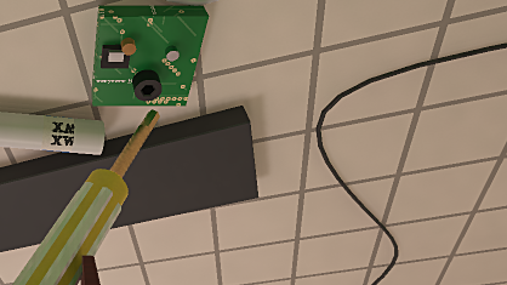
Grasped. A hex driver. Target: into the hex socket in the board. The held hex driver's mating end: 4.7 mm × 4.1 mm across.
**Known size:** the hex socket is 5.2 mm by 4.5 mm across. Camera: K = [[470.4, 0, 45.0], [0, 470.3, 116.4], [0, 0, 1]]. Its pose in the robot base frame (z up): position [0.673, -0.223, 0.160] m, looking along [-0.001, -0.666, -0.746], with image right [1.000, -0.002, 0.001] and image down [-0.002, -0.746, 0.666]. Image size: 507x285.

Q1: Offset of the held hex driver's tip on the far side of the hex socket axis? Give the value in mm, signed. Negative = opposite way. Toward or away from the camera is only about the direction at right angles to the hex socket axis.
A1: 0.2
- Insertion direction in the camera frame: [0.00, -0.67, 0.75]
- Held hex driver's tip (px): (154, 114)
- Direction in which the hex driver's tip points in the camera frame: [0.51, -0.56, 0.65]
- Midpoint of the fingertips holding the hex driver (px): (35, 264)
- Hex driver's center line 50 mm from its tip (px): (94, 206)
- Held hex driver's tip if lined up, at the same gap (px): (154, 113)
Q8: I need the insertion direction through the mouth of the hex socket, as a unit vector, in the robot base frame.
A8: [0.00, 0.00, -1.00]
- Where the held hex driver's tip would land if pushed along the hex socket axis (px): (148, 91)
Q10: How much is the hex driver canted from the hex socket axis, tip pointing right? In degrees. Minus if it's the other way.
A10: 28.5
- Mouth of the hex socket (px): (148, 90)
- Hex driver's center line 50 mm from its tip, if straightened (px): (184, 227)
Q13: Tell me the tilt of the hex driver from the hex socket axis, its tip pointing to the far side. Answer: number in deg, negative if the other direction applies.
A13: 12.0
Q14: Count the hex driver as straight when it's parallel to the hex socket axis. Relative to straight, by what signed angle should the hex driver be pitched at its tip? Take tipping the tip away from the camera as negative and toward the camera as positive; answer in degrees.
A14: +12.0°
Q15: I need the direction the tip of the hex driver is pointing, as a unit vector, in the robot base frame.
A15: [0.51, -0.02, -0.86]
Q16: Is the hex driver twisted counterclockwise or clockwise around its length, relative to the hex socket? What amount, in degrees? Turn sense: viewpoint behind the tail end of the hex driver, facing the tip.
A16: Hard to tell from this view: probably between 6.0° clockwise and 25.0° counterclockwise. A closer look or another angle would help.
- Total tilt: 30.7°
